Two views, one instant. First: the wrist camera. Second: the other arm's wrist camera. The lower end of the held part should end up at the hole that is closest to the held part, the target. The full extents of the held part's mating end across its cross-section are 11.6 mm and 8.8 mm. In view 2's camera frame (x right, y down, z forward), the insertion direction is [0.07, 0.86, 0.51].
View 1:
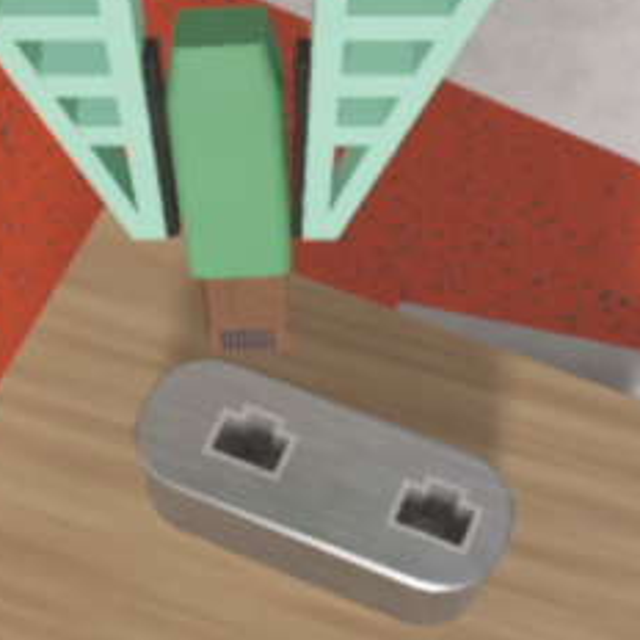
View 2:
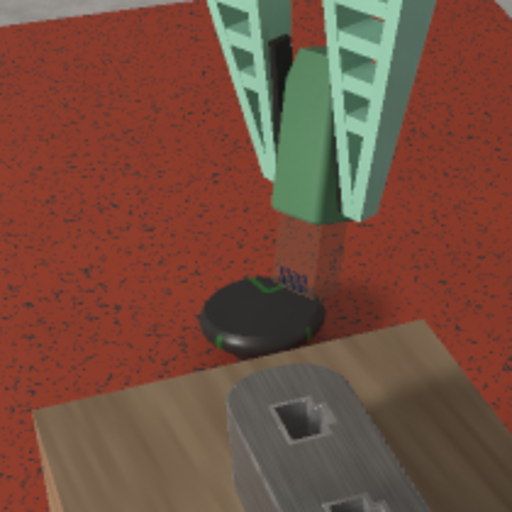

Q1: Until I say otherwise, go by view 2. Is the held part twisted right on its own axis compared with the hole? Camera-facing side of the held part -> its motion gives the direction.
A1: Yes
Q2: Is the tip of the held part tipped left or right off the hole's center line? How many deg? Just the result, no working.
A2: 10.7 degrees left
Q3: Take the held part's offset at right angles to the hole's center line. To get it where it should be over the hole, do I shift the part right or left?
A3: left
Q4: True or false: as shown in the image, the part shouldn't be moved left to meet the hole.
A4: False
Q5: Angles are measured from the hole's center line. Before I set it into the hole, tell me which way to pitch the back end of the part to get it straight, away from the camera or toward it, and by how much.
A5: Toward the camera by 13.7°
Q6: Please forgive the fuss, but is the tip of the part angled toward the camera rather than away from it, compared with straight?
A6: Yes
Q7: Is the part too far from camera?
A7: Yes
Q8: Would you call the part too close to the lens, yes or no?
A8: No
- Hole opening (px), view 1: [250, 444]
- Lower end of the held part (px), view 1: [249, 335]
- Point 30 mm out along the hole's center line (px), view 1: [247, 354]
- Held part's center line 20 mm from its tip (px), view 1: [238, 220]
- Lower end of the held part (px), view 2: [304, 288]
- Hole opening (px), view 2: [299, 420]
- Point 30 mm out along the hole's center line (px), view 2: [290, 293]
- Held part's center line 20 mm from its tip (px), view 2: [317, 188]
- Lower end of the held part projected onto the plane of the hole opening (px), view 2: [312, 413]
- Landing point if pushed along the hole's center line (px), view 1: [252, 426]
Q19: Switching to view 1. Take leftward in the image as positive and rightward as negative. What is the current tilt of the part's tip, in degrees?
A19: -2.9°
